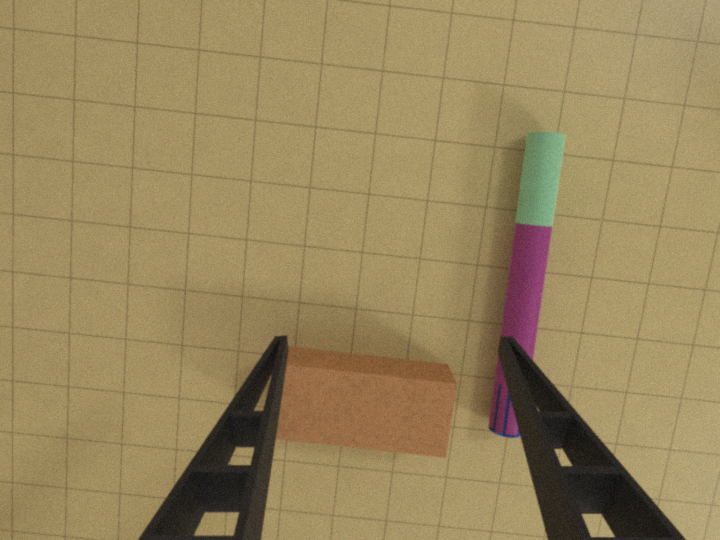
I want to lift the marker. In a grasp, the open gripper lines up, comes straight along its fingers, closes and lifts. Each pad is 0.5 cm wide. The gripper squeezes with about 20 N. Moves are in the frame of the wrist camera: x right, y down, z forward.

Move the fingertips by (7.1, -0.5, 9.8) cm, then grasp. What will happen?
It's held firmly, and lifts cleanly.
